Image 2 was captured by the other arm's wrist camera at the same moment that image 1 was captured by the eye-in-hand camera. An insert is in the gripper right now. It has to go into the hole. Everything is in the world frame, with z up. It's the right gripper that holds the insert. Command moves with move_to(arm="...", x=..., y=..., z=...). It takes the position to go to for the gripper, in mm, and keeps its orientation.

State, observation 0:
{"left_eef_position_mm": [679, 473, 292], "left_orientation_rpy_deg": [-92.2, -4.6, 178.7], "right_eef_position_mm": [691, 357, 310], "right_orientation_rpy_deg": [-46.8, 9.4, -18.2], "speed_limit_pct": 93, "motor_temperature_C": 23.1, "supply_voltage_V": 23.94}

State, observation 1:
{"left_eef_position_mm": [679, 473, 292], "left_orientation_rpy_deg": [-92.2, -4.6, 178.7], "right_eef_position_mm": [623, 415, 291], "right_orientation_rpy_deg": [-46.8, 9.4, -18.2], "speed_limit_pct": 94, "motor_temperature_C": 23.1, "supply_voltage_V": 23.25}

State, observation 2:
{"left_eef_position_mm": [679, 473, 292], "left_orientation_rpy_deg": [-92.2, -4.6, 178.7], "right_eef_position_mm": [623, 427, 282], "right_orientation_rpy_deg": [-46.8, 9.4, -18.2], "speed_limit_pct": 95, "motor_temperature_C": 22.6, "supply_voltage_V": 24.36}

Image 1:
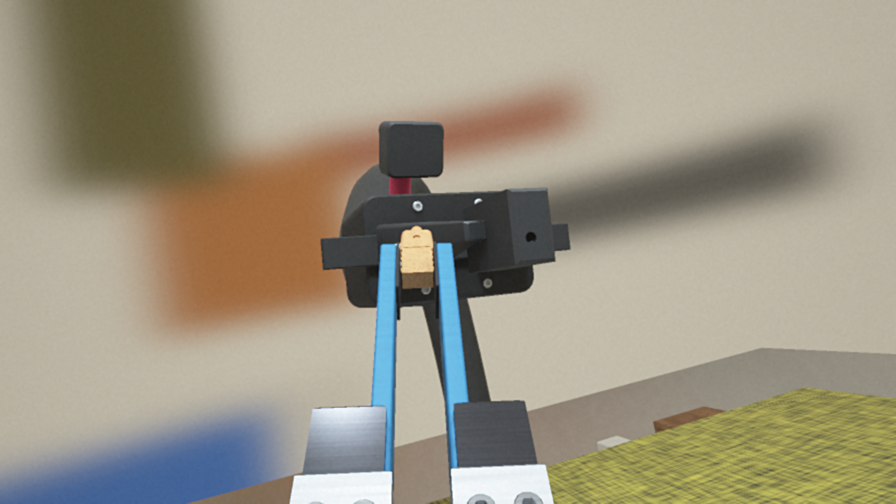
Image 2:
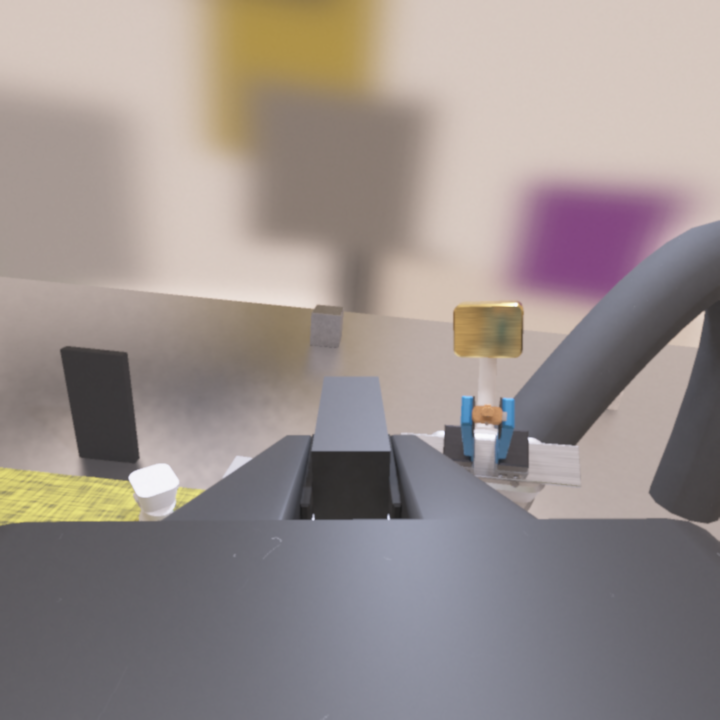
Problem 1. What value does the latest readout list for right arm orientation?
[-46.8, 9.4, -18.2]
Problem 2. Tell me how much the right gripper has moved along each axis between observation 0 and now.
[-68, 70, -28]
